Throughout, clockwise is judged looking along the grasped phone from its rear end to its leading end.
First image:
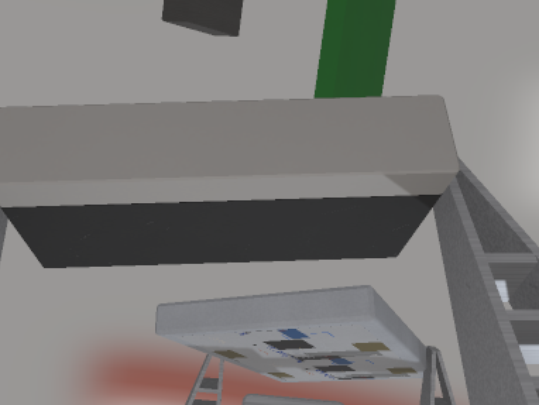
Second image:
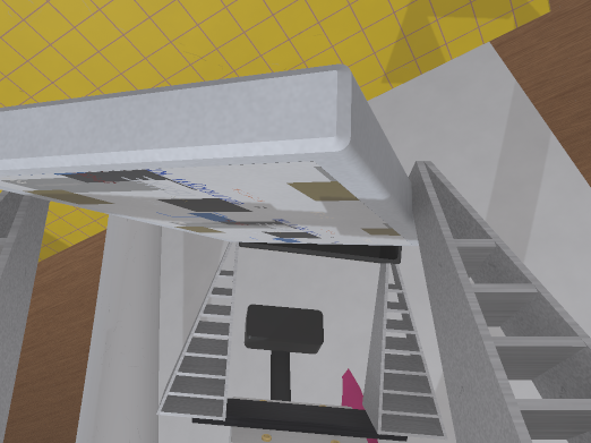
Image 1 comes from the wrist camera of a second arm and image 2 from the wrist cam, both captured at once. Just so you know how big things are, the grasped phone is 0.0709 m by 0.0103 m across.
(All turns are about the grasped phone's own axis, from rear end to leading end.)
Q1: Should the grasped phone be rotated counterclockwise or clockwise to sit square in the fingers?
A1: counterclockwise
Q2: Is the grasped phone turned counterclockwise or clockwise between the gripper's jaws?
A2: clockwise
